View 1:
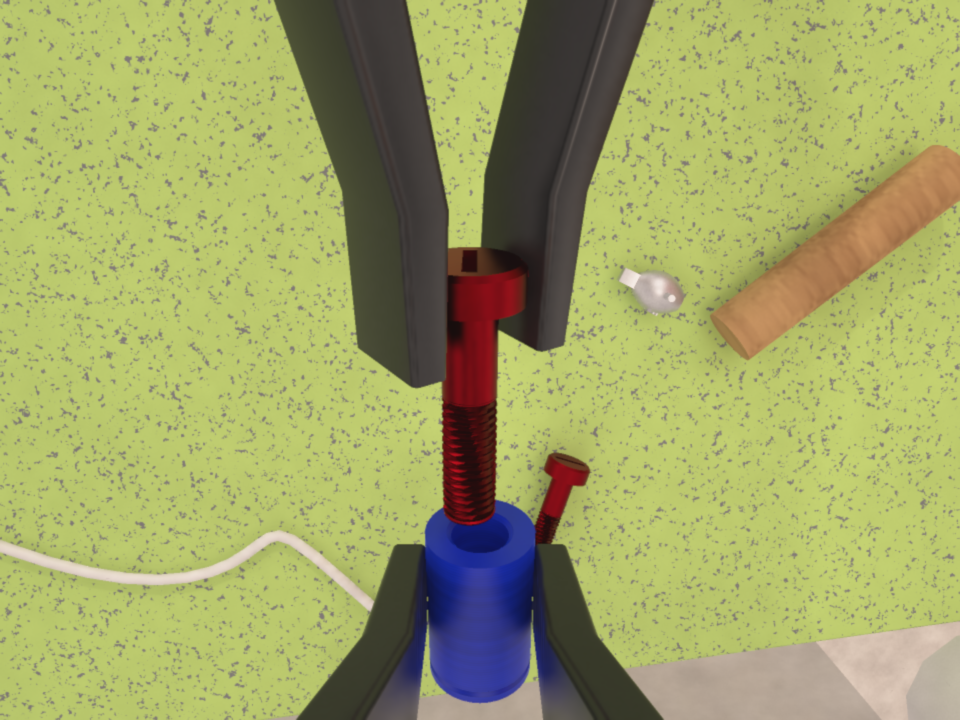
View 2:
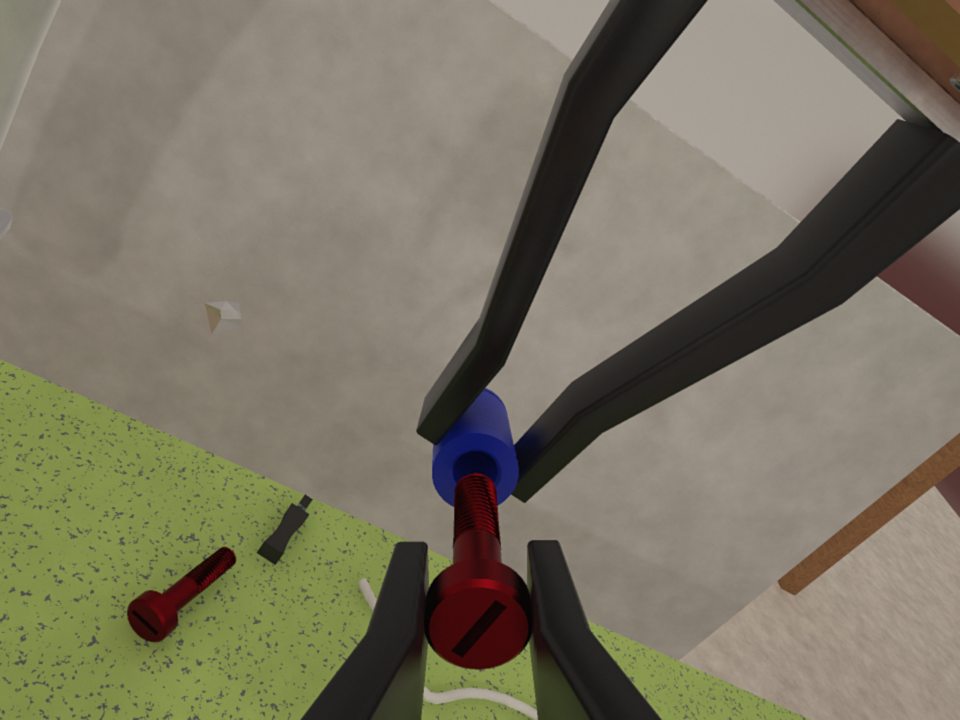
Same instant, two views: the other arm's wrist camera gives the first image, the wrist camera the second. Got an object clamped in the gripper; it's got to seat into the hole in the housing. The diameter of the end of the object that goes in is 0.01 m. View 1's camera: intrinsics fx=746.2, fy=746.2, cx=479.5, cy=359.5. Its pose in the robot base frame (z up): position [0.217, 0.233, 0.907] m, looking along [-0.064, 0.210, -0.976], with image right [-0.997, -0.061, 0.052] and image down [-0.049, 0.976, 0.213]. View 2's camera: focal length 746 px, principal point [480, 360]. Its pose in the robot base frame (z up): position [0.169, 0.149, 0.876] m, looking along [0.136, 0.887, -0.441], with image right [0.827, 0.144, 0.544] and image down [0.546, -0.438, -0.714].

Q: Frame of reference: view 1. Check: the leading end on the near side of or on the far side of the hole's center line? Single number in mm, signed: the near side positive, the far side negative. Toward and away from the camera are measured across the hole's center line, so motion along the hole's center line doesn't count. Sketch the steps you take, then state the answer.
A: View 1: leading end at [469, 511], hole at [479, 530]
View 2: leading end at [475, 491], hole at [475, 473]
Let g be the gap along the axis, d the offset away from view 1's camera, and s the offset to the right in view 1
s ≈ -2.0 mm
In view 1 it looks 3.6 mm out along the axis: 0.78 g + 0.62 d + 0.01 s = 3.6
In view 2 it looks -0.3 mm across the axis (right is positive): -0.64 d - 0.77 s = -0.3
Solving: g = 2.4 mm, d = 2.9 mm
Answer: -2.9
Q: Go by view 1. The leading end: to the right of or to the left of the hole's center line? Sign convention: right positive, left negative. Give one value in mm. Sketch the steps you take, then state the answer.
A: Leading end at [469, 511], hole at [479, 530]
Gap along the axis ≈ 2.4 mm
Pushed straight in, it lands at [469, 521]
Its miss has a component of 10.5 px left
Scale that way ≈ 5.37 px/mm
Offset = 10.5 / 5.37 = 2.0 mm
Answer: -2.0
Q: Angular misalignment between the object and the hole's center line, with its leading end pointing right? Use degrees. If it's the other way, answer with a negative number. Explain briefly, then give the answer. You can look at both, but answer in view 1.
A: Leading end at [469, 511]
30 mm back along its center line: [469, 364]
If it were straight, that would be at [468, 366]
The difference has a component of 1.3 px right
At about 5.89 px/mm, that's 1.3 / 5.89 = 0.2 mm
Its back end leans asin(0.2 / 30) = 0° that way
Answer: 0
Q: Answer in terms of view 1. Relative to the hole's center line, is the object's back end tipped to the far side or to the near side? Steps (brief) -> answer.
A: If it were straight, the object would be seen about 53° from end-on
It's seen about 55° from end-on
Its back end leans 55 - 53 = 2° to the far side, so its leading end points to the near side
Answer: Far side
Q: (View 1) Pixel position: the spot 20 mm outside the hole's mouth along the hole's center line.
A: [479, 437]
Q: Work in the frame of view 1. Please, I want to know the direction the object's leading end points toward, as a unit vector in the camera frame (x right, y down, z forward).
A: [-0.01, 0.92, 0.40]
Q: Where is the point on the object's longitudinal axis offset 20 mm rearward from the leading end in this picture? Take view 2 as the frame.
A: [476, 538]
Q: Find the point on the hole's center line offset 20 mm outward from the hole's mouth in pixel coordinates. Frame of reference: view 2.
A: [478, 516]
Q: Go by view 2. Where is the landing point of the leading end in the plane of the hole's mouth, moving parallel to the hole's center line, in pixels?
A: [475, 486]
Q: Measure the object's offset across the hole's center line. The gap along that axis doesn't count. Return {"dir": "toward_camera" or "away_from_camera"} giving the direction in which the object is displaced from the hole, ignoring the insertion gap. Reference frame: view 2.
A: {"dir": "away_from_camera"}
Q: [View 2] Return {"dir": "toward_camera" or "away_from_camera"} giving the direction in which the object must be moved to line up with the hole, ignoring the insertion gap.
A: {"dir": "toward_camera"}
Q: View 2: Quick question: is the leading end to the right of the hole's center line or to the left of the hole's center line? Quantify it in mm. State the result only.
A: 0.3 mm left
